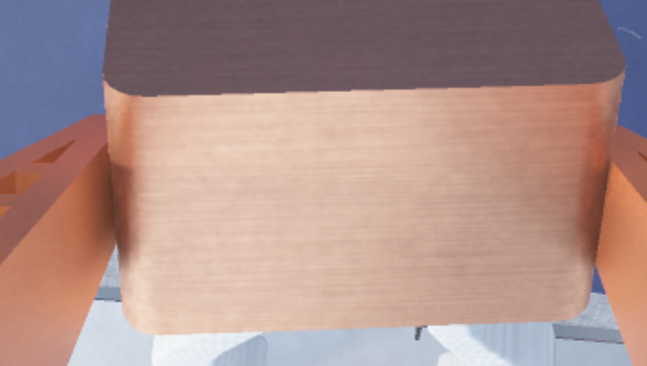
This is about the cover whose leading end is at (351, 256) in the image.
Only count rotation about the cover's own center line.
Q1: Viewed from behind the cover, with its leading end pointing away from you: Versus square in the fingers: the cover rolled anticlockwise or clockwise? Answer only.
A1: Anticlockwise

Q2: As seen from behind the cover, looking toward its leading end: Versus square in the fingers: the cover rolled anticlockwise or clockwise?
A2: Anticlockwise

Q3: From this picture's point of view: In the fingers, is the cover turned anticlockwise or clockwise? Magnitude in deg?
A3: Anticlockwise, 6°
